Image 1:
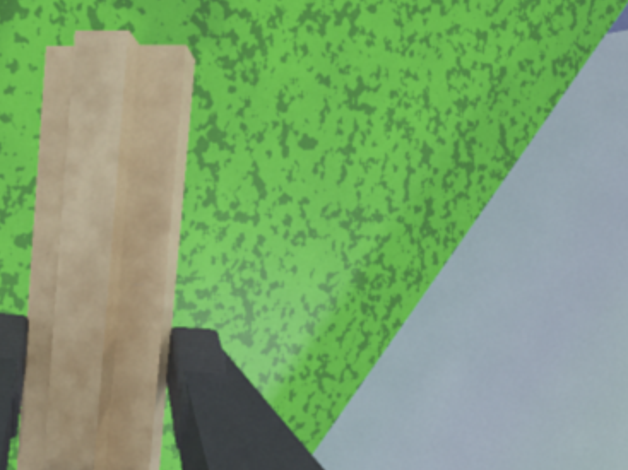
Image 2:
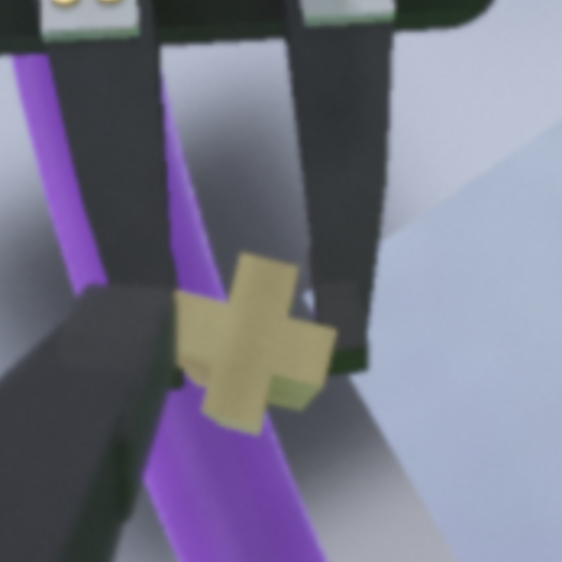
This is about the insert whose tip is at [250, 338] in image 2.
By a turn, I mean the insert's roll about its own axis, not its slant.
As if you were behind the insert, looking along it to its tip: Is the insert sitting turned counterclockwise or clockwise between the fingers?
counterclockwise
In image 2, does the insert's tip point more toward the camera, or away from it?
toward
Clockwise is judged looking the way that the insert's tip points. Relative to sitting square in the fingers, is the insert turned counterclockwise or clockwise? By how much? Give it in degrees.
counterclockwise, 19°
